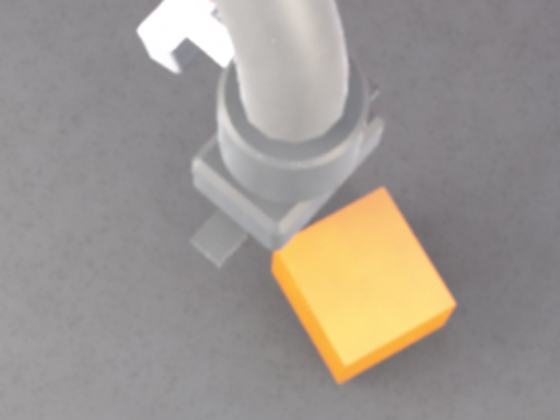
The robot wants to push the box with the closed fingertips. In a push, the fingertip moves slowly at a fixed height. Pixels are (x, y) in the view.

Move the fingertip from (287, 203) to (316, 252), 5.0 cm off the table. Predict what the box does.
It slides, and turns counterclockwise by about 10° (seen from above).
